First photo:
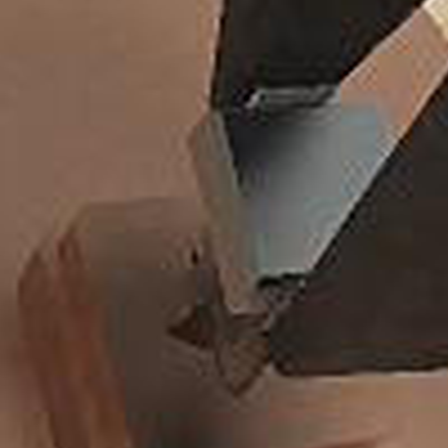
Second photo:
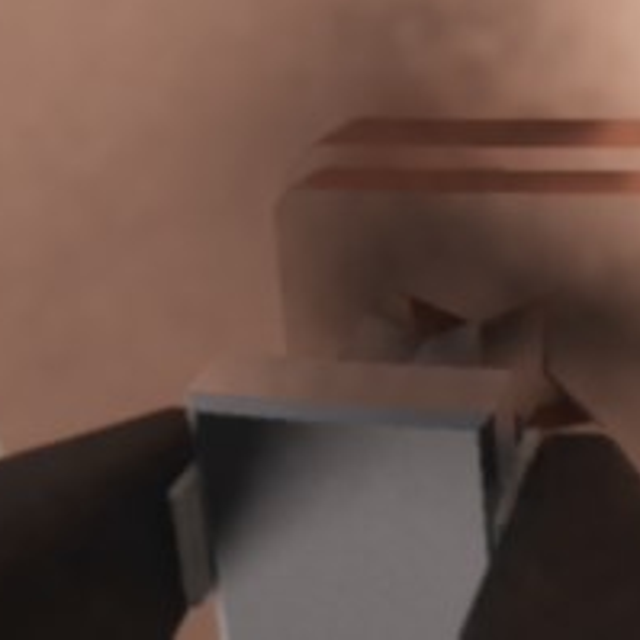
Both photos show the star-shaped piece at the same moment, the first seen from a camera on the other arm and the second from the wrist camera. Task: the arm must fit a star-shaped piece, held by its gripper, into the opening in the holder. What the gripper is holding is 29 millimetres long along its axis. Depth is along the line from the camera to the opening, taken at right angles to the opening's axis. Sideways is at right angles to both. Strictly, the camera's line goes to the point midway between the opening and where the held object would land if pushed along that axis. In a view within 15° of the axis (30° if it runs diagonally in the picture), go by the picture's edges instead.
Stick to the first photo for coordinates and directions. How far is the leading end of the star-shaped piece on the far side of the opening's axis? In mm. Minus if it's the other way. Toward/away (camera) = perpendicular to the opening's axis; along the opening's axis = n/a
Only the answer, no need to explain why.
2.9

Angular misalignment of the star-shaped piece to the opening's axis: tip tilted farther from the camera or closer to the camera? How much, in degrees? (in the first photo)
2 deg farther

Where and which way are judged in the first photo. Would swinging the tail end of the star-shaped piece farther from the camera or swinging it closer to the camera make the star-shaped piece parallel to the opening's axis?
farther

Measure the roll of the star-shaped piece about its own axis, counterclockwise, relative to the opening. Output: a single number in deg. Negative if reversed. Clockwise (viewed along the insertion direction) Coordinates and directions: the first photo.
-1
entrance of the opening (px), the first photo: (241, 319)
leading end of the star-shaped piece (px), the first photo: (235, 284)
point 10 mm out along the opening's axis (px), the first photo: (270, 286)
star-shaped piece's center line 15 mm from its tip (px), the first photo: (278, 236)
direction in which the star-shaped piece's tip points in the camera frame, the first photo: [-0.34, 0.38, 0.86]
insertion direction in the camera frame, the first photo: [-0.35, 0.41, 0.84]
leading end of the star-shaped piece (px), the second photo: (429, 388)
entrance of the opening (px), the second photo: (481, 391)
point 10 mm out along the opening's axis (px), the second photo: (455, 438)
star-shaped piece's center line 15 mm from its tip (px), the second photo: (390, 463)
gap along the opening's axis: 0.5 mm
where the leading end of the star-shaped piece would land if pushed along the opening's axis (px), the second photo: (431, 386)
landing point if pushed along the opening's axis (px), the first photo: (233, 286)
